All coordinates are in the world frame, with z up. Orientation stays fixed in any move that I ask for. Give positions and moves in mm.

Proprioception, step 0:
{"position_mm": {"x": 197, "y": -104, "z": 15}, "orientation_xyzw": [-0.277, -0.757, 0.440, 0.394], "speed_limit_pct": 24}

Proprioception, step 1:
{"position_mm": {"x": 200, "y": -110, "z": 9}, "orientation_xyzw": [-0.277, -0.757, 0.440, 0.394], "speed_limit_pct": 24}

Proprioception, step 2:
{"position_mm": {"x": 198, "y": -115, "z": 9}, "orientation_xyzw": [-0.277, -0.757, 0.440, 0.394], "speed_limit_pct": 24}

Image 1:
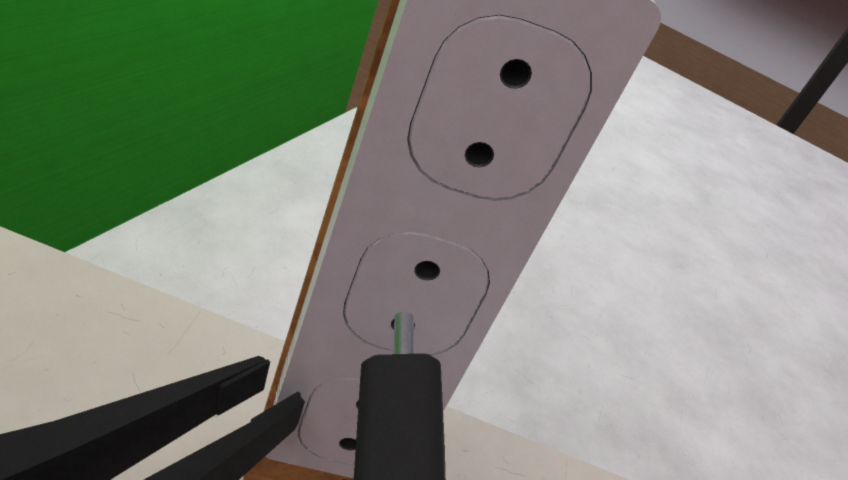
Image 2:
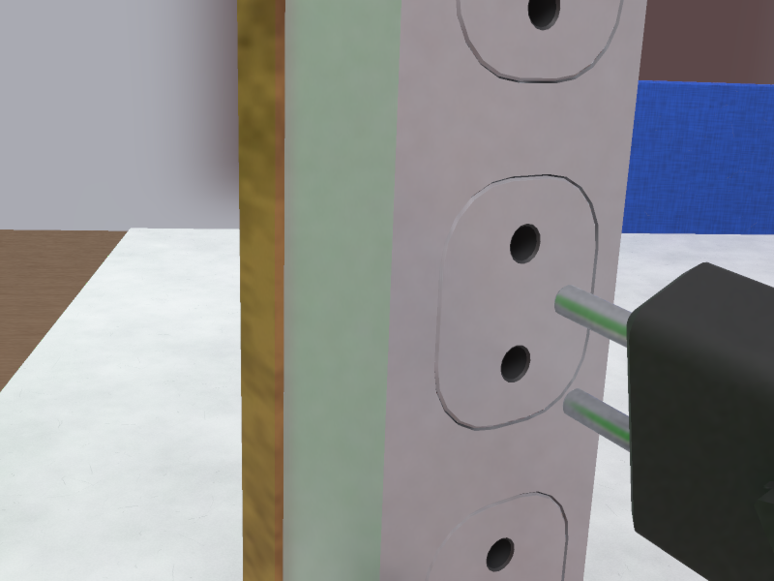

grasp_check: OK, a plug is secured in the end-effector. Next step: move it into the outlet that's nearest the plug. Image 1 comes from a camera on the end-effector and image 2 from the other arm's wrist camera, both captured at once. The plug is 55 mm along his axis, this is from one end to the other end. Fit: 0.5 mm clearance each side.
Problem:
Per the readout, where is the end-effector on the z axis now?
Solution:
9 mm
